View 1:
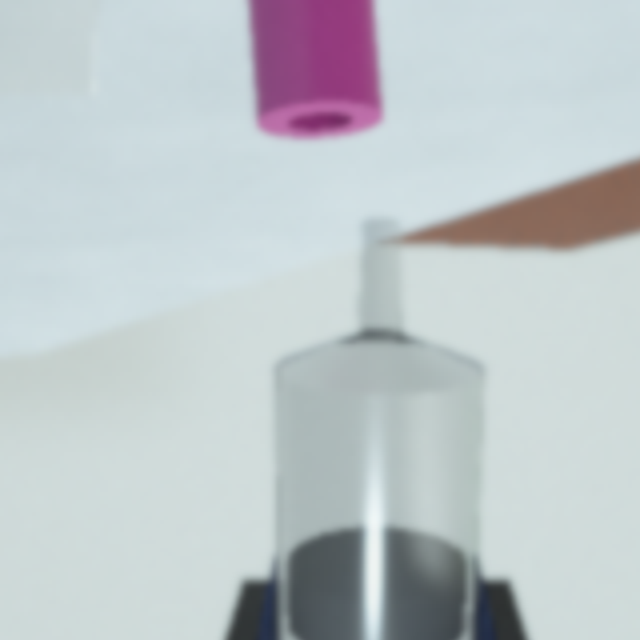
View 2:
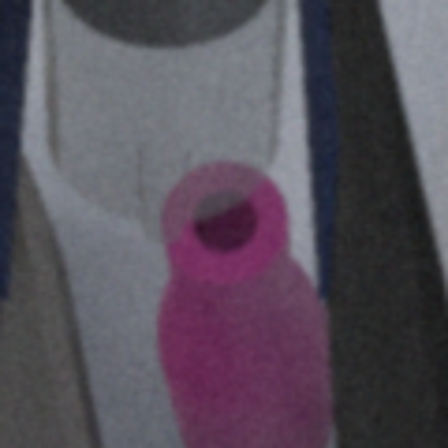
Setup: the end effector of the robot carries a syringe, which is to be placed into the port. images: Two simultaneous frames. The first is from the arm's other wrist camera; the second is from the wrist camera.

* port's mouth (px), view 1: [320, 121]
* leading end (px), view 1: [381, 220]
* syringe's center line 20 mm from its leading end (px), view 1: [378, 445]
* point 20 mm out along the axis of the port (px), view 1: [336, 346]
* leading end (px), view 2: [162, 229]
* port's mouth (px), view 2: [224, 221]
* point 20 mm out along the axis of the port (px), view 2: [210, 133]
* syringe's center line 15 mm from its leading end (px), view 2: [163, 110]
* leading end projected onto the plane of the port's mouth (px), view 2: [171, 269]
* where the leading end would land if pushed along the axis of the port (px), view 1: [372, 103]

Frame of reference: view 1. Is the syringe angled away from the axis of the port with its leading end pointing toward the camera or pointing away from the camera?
toward

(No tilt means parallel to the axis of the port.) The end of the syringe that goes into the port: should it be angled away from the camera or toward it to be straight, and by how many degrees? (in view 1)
Away from the camera, 17.6°

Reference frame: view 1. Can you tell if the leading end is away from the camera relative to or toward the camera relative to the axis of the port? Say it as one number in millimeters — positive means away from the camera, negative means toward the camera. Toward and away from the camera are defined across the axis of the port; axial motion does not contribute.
-4.3

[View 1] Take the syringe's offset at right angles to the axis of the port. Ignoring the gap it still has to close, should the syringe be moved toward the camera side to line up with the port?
No

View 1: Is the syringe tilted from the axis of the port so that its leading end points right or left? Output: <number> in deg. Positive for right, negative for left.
4.6

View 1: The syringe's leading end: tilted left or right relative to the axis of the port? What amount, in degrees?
4.6° right

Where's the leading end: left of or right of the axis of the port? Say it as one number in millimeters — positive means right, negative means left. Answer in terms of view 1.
4.7

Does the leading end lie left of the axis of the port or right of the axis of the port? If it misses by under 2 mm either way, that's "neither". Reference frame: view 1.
right

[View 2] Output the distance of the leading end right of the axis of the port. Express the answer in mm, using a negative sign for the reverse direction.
-5.4
